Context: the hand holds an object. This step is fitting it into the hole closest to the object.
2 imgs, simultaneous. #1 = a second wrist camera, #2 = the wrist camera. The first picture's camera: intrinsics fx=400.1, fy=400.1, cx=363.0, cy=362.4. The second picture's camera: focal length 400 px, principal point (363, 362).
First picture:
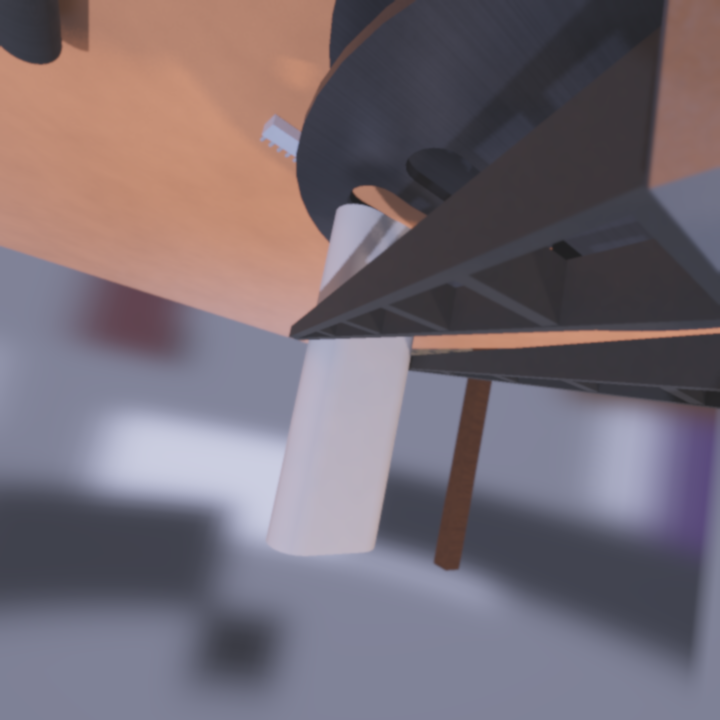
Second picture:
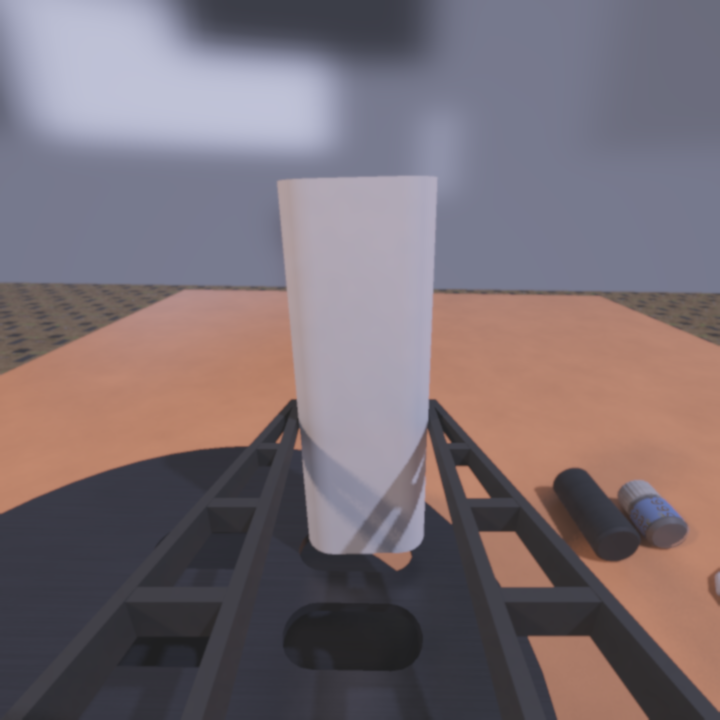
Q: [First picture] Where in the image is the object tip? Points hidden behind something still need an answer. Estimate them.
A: (385, 230)
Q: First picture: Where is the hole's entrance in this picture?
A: (397, 215)
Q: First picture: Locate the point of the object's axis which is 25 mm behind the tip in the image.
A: (372, 293)
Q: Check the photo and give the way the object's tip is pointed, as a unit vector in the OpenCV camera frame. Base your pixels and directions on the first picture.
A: [0.20, -0.98, 0.09]
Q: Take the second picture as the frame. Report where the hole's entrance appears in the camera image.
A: (355, 548)
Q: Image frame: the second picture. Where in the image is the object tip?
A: (366, 531)
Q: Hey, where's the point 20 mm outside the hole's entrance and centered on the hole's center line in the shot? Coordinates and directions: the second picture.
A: (355, 505)
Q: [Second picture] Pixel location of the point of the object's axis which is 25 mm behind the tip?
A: (364, 474)
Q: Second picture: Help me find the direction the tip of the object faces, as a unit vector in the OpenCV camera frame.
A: [0.02, 0.93, 0.36]
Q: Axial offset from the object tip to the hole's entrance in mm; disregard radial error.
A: 8.1 mm
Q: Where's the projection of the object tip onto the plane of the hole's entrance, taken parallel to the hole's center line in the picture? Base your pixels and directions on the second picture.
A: (366, 548)
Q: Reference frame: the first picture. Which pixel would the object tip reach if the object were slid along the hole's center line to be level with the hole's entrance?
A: (390, 210)
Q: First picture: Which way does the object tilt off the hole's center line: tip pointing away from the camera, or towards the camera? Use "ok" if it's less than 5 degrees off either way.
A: ok
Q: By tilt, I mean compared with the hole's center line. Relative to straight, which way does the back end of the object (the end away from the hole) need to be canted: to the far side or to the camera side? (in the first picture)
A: Camera side
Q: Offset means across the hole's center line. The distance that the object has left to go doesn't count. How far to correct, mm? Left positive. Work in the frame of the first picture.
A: -3.2 mm
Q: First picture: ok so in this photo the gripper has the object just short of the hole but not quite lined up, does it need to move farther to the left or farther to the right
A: farther to the right
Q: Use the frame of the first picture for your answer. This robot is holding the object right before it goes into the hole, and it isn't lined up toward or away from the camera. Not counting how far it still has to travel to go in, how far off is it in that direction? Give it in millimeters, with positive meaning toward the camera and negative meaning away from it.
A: +2.1 mm
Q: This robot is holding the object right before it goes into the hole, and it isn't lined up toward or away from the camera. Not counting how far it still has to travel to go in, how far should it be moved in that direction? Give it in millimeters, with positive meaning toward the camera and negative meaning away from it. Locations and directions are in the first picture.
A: -2.1 mm
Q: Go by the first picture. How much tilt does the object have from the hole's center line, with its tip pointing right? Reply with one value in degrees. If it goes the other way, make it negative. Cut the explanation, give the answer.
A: -1.0
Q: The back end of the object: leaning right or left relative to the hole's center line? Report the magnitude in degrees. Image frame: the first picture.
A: 1.0 degrees right
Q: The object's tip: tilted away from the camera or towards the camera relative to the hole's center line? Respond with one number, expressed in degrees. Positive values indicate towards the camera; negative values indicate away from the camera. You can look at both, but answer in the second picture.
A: +1.0
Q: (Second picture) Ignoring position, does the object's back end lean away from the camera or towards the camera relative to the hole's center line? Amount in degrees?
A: 1.0 degrees away
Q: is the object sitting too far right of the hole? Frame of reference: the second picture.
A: yes
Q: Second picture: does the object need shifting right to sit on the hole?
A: no
